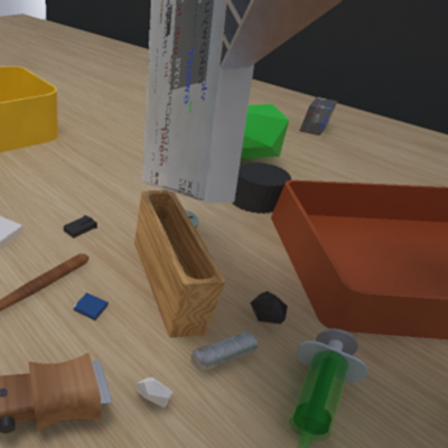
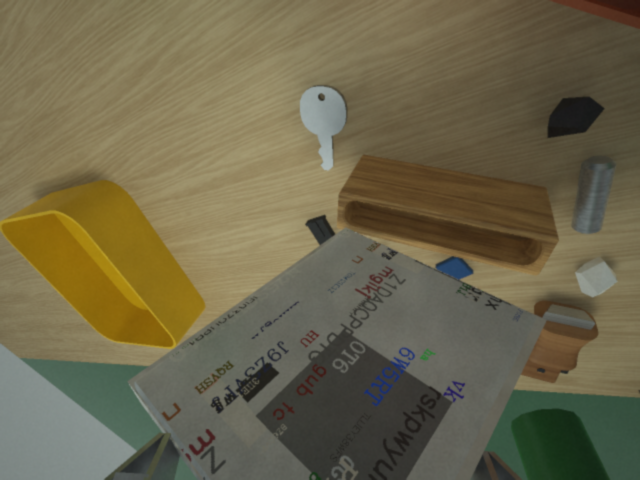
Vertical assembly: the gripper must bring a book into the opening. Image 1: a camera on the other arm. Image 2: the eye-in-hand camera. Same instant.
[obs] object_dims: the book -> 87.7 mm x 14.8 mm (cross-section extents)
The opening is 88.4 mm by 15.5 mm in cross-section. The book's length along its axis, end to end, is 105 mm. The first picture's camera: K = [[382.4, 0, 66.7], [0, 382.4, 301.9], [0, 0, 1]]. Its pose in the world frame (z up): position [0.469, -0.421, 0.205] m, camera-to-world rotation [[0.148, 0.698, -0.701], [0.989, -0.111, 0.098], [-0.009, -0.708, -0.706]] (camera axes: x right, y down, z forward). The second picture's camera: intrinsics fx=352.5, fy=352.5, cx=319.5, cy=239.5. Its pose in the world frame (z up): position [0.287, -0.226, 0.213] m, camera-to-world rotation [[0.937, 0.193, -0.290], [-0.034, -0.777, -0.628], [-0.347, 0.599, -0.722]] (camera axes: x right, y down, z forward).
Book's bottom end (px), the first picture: (179, 190)
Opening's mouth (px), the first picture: (177, 229)
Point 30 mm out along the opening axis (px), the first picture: (188, 182)
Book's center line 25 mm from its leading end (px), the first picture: (183, 140)
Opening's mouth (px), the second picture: (435, 233)
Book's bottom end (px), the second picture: (426, 277)
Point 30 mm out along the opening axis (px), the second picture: (426, 276)
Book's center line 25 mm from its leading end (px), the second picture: (393, 311)
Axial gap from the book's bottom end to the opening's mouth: 25.8 mm
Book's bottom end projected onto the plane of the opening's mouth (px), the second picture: (433, 240)
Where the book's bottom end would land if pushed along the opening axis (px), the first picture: (170, 229)
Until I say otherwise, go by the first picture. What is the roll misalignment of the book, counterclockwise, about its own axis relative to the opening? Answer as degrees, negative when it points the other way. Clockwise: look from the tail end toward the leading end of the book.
4
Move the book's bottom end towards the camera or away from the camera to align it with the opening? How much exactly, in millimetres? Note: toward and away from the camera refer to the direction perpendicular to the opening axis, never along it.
1.7 mm away
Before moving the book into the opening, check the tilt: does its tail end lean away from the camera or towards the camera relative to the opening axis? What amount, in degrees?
20 deg away
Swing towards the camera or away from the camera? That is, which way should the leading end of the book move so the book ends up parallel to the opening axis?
Away
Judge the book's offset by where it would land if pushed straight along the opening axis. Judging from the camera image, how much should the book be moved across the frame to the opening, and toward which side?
4.0 mm toward the right
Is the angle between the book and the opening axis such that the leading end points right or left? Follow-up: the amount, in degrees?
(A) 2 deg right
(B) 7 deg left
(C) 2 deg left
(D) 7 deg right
D
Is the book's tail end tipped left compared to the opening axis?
Yes
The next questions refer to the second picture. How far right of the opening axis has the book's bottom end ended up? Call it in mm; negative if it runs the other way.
-0.3
